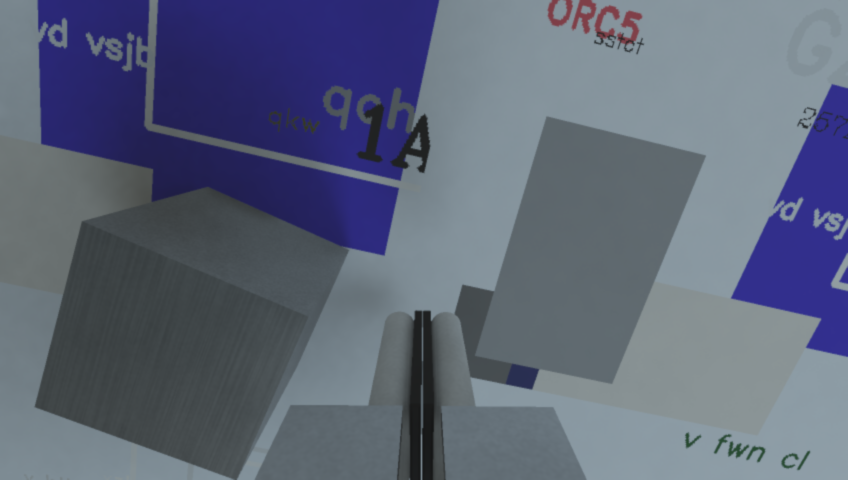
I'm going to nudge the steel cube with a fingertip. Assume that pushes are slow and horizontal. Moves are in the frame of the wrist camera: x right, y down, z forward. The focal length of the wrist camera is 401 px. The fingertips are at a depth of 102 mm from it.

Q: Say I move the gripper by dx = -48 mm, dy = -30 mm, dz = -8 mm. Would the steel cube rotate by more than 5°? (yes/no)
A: yes

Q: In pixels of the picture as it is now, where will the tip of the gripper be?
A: [218, 223]

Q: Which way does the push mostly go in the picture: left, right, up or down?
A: left

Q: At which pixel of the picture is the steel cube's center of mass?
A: [220, 314]
